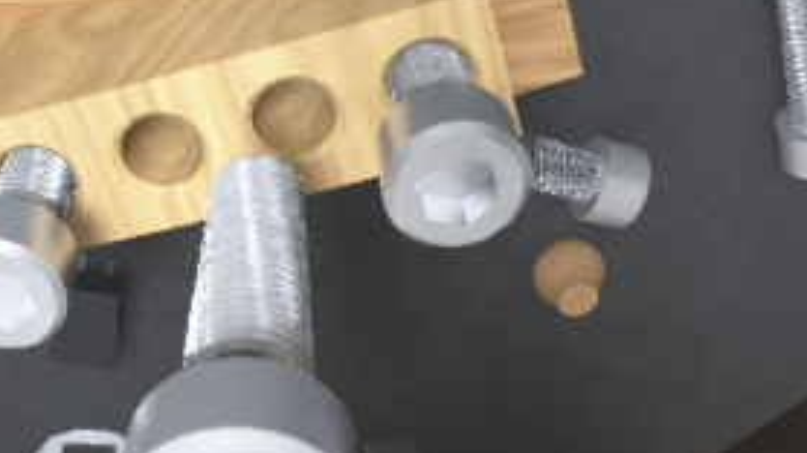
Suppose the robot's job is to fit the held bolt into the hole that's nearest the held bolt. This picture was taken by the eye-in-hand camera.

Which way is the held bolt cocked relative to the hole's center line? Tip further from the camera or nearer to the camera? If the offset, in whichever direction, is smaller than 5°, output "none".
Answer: Further

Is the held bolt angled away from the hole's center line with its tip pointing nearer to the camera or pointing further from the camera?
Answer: Further

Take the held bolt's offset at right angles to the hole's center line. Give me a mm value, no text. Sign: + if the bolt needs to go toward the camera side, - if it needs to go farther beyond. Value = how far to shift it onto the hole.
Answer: -4.9

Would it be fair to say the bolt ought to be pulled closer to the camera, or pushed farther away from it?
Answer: pushed

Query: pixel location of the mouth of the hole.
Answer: (294, 121)

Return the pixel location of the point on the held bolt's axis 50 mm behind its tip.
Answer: (251, 304)

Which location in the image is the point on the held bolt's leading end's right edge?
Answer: (300, 195)

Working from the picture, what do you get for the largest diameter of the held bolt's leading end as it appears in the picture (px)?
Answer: 86 px

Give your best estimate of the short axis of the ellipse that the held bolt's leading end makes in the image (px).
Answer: 79 px

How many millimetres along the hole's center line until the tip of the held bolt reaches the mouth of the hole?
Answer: 40.2 mm

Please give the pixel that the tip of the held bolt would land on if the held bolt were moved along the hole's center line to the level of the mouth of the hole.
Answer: (259, 103)

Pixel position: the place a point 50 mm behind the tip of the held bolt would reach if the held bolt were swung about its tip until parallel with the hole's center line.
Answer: (253, 350)

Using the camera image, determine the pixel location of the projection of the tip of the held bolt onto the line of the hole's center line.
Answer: (296, 214)
